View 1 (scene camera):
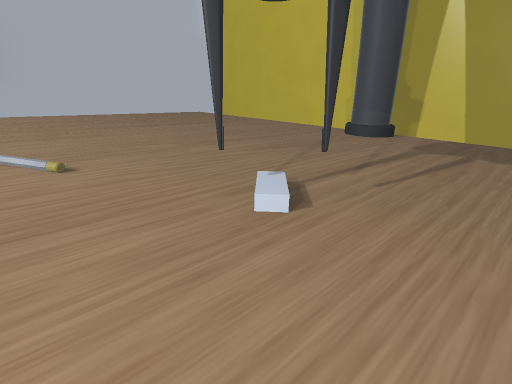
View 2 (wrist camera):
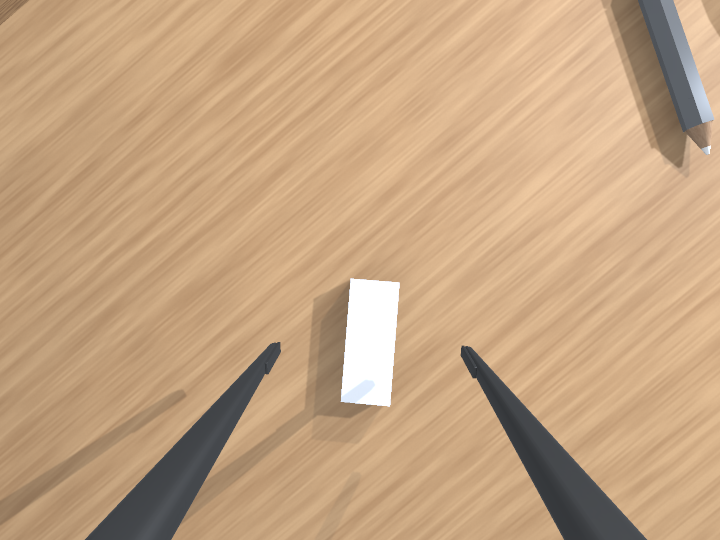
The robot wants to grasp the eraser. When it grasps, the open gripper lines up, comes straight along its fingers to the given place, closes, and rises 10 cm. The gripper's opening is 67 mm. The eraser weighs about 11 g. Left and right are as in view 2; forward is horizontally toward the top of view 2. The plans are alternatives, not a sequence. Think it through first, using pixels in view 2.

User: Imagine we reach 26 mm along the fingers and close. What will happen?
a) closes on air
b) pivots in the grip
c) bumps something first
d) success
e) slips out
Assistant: Open fingertips: (296, 320) and (445, 322)
Their height above the table: 9 mm
Way in: clear.
The fingers overlap it by 3 mm from their tips.
Width at the pads: 21 mm
Once gripped, the pads press on it head-on.
Weight: about 11 g
Center of mass: (370, 339)
The pads can hold that.
Answer: d

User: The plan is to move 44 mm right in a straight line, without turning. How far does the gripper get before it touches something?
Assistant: Path of the gripper's tip: (370, 348) to (489, 349)
Height above the table: 34 mm to 34 mm
Nothing is in the way.
Answer: All the way
